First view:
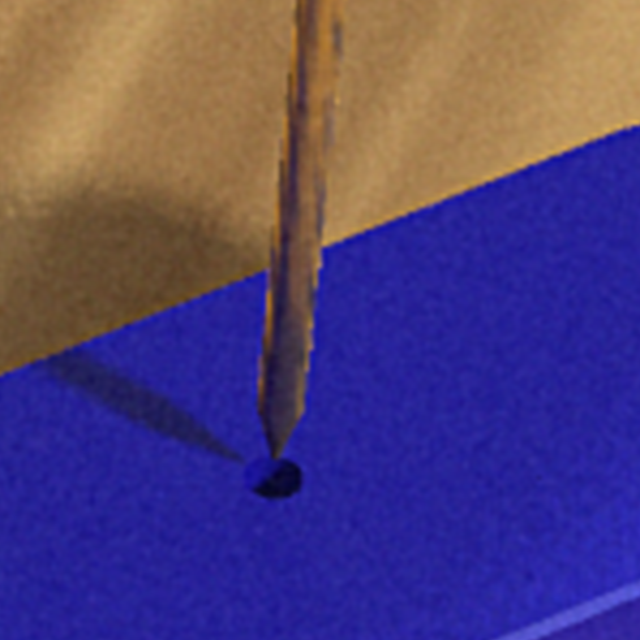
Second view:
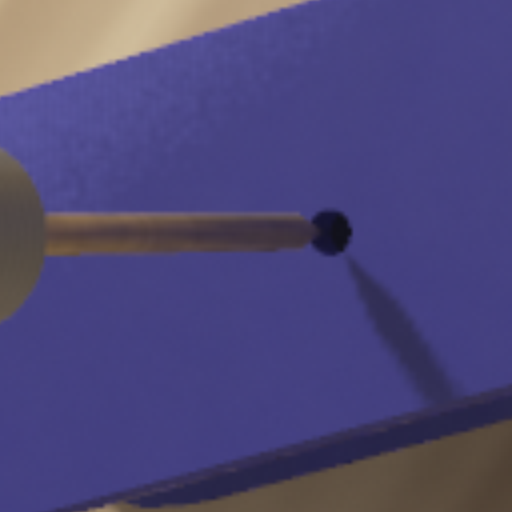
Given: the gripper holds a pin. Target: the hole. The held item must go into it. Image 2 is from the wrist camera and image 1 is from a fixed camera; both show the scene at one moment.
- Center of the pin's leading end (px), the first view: (275, 457)
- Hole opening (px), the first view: (273, 477)
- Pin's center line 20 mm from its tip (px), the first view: (313, 82)
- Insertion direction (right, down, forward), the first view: [0.01, 0.70, 0.72]
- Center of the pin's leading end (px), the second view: (320, 231)
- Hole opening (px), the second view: (330, 232)
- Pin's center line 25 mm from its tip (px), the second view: (60, 234)
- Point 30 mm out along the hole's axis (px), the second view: (12, 233)
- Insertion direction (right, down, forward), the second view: [0.28, 0.00, 0.96]
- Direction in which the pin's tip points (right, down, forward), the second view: [0.28, 0.00, 0.96]
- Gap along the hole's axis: 1 mm
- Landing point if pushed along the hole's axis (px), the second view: (330, 231)
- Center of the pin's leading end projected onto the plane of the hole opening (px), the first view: (272, 478)
